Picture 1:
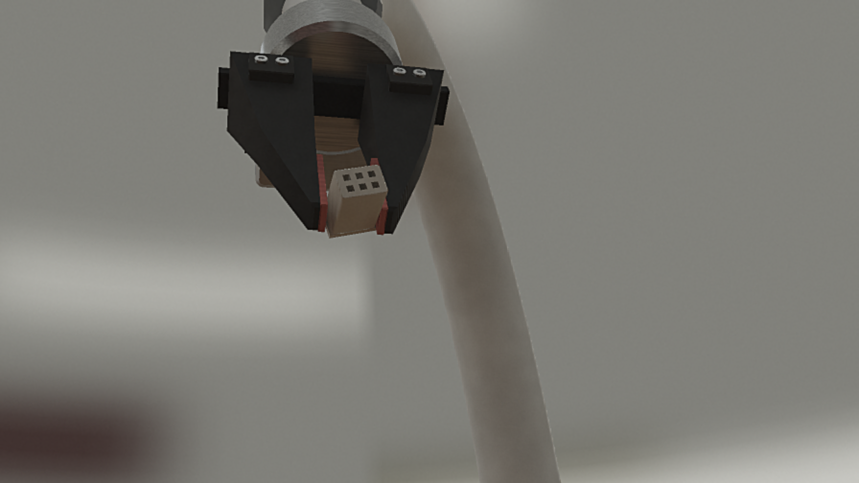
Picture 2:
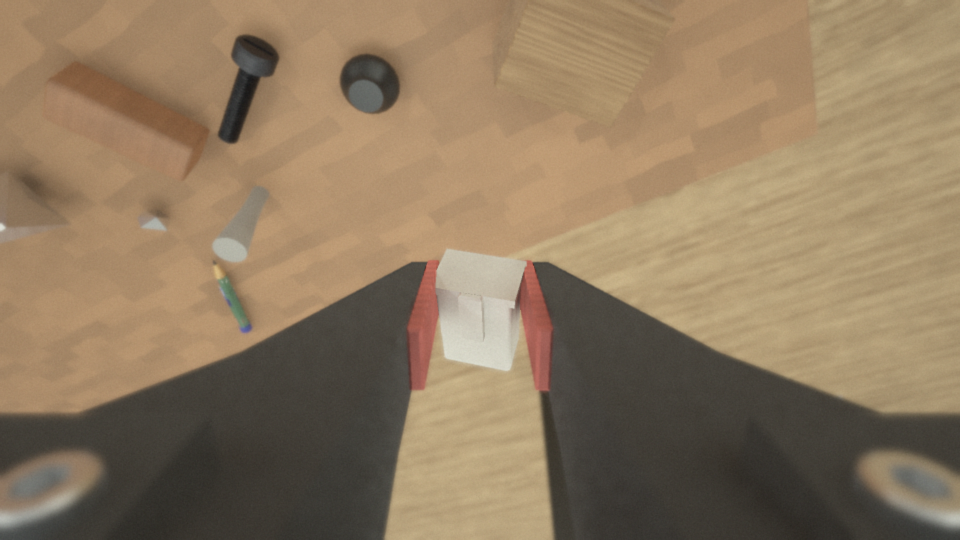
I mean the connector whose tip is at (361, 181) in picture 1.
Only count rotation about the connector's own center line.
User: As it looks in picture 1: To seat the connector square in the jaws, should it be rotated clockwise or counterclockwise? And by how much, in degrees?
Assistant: 15.0 deg clockwise
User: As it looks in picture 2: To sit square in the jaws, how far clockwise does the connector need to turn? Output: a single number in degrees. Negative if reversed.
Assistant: -15.0
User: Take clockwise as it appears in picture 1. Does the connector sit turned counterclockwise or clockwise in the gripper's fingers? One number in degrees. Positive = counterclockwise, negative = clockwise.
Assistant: 15.0
